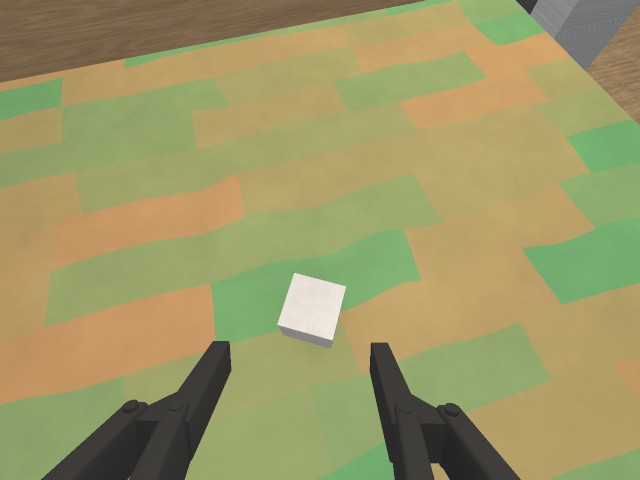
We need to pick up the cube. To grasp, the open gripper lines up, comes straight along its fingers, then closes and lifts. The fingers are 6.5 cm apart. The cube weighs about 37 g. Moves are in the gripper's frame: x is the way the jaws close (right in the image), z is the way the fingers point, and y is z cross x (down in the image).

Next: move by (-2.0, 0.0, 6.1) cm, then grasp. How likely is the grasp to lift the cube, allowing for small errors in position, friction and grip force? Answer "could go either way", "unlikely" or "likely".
unlikely

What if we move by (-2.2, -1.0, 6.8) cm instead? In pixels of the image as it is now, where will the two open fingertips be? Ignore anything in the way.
(225, 283) and (323, 283)

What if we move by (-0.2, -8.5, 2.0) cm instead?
(226, 169) and (366, 169)

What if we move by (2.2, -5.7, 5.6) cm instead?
(287, 215) and (398, 216)
